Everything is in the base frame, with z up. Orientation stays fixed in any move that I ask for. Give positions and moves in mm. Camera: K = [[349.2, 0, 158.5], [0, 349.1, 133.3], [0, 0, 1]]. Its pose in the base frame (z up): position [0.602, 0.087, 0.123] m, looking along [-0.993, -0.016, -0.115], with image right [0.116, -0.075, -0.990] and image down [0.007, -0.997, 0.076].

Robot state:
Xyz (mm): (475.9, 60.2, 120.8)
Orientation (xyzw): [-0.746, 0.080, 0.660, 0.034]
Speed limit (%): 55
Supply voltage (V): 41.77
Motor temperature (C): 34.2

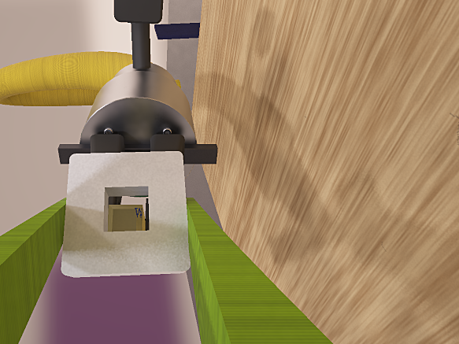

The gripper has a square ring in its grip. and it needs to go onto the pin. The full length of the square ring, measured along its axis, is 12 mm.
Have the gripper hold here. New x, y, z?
(475.9, 60.2, 120.8)
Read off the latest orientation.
[-0.746, 0.080, 0.660, 0.034]
